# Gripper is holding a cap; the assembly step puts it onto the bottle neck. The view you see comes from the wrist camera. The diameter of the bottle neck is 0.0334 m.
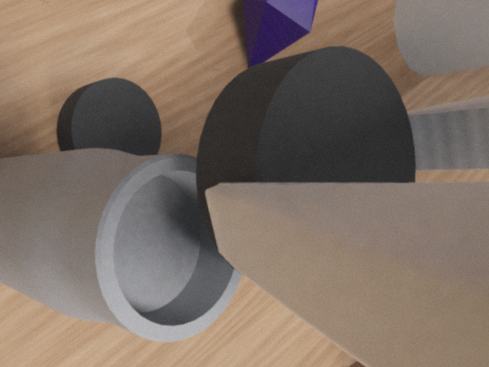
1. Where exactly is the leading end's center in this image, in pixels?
(280, 173)
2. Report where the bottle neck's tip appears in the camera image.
(180, 248)
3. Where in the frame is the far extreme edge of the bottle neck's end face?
(246, 249)
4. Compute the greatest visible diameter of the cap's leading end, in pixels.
221 px
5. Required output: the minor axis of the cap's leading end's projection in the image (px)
153 px
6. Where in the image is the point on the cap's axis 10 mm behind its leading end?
(330, 173)
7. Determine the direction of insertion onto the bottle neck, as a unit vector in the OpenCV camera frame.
[-0.51, -0.03, 0.86]
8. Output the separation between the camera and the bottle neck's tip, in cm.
9.4 cm
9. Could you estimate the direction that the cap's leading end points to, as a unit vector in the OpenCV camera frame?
[-0.52, -0.04, 0.86]
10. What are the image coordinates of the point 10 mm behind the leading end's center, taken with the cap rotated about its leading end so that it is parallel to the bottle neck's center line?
(330, 172)
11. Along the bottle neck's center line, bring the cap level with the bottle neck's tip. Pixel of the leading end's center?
(237, 174)
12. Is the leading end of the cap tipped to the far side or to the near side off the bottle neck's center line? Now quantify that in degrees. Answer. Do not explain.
0°
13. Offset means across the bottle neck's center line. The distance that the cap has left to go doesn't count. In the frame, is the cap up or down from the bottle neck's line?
It's up from the line in the frame.
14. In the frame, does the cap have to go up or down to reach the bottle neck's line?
It has to go down in the frame.
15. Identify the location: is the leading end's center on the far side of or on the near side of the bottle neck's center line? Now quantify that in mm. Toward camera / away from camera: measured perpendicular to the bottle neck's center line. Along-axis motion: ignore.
Far side, 12.3 mm
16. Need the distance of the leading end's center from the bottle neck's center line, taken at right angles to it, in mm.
18.8 mm
